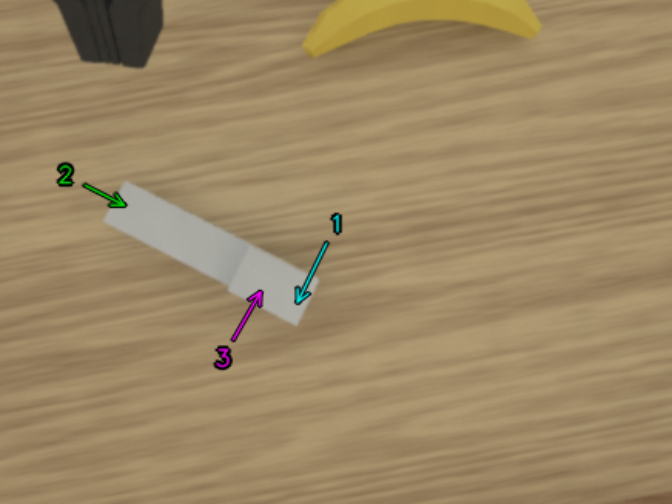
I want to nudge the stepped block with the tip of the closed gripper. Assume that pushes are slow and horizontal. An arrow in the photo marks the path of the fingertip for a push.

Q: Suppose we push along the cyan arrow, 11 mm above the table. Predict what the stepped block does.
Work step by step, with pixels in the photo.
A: The push goes from [326, 242] to [297, 301].
In the photo, it goes mostly down.
The center of mass is at [229, 259].
The push's line passes right of the center of mass.
Pushing down, right of the center of mass, turns it clockwise.
Answer: It slides, and turns clockwise by about 25° (seen from above).
